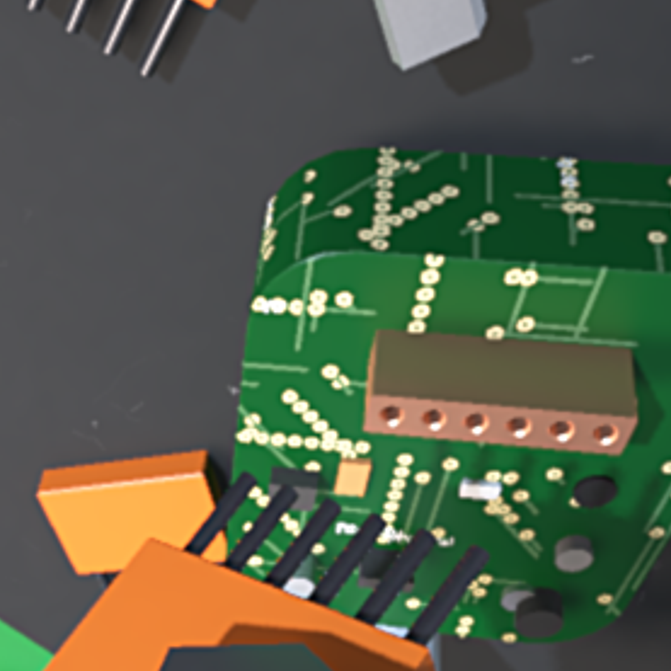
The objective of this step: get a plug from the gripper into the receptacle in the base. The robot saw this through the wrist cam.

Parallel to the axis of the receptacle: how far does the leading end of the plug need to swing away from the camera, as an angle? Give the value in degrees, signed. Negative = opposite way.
9
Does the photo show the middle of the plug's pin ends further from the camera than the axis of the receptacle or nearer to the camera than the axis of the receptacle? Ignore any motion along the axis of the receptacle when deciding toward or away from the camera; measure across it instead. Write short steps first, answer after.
Leading end at (355, 512), receptacle at (496, 425)
Gap along the axis ≈ 36.0 mm
Pushed straight in, it lands at (375, 262)
Its miss has a component of 171.8 px nearer to the camera
Scale that way ≈ 7.14 px/mm
Offset = 171.8 / 7.14 = 24.1 mm
So: Nearer
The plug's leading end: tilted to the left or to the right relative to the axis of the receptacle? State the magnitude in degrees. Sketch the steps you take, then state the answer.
Leading end at (355, 512)
10 mm back along its center line: (293, 595)
If it were straight, that would be at (348, 598)
The difference has a component of 57.7 px to the left
At about 11.37 px/mm, that's 57.7 / 11.37 = 5.1 mm
Its back end leans asin(5.1 / 10) = 31° that way, so its leading end points to the right
So: 31° right
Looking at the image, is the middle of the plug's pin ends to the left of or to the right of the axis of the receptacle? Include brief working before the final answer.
Leading end at (355, 512), receptacle at (496, 425)
Gap along the axis ≈ 36.0 mm
Pushed straight in, it lands at (375, 262)
Its miss has a component of 126.5 px to the left
Scale that way ≈ 9.13 px/mm
Offset = 126.5 / 9.13 = 13.9 mm
So: Left
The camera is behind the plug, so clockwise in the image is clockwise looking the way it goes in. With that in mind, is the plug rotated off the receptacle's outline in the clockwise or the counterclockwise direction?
It's rotated off in the counterclockwise direction.
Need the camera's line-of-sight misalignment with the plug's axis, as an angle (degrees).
63
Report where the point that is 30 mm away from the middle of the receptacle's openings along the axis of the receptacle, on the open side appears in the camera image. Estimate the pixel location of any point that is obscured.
(496, 619)
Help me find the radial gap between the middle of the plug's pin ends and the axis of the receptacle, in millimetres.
27.8
